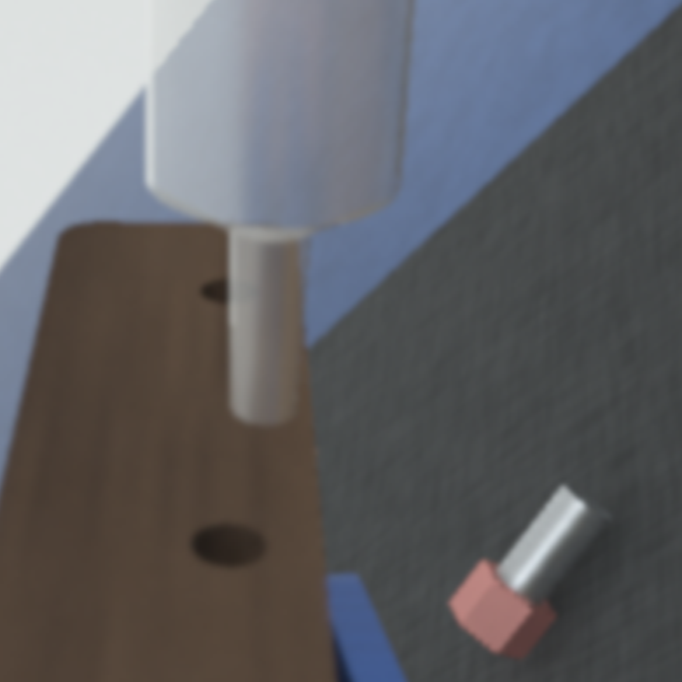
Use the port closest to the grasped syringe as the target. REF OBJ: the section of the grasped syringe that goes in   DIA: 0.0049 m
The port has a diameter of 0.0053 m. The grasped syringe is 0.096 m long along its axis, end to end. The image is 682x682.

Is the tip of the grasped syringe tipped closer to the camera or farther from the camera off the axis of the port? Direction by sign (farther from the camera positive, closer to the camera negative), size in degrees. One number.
0
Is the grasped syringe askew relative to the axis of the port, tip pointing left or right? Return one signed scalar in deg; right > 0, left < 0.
0
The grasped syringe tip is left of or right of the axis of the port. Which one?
right
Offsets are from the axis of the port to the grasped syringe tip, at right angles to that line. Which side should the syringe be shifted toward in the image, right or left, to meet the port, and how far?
Left, 2.1 mm
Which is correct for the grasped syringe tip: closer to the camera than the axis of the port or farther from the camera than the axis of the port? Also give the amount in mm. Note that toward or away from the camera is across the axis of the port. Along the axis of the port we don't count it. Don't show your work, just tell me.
closer, 3.4 mm
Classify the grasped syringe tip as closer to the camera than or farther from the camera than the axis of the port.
closer
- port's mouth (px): (228, 545)
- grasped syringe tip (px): (264, 408)
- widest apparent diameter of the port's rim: 76 px
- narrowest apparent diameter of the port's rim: 44 px
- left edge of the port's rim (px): (190, 543)
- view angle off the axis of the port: 55°
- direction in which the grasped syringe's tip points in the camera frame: [0.02, 0.89, 0.45]
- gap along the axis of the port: 12.9 mm
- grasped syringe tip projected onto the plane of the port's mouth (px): (258, 575)
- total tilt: 0°
